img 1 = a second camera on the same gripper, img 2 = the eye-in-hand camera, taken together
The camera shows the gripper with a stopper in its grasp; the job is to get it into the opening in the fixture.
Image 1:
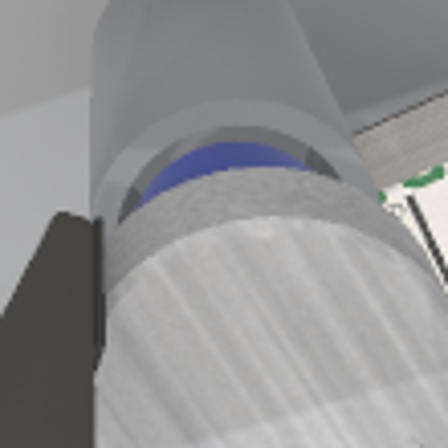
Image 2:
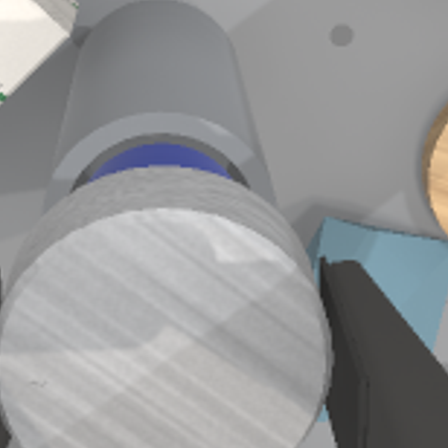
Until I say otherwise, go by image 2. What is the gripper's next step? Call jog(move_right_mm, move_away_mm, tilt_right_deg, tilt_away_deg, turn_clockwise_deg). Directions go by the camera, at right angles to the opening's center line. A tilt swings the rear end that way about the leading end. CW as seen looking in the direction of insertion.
jog(0.0, 0.2, 0, 0, 0)
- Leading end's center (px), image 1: (235, 240)
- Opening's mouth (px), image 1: (236, 238)
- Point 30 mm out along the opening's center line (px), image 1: (261, 356)
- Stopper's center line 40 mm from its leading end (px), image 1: (272, 409)
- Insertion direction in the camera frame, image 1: [0.01, -0.29, 0.96]
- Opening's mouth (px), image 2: (160, 223)
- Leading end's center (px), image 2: (160, 222)
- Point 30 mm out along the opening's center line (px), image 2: (162, 325)
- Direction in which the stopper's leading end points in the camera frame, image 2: [-0.05, -0.24, 0.97]
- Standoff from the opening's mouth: 0.2 mm
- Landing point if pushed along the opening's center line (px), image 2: (160, 221)
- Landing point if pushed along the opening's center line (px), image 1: (235, 239)

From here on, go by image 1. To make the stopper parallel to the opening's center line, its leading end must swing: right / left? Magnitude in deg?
0 deg
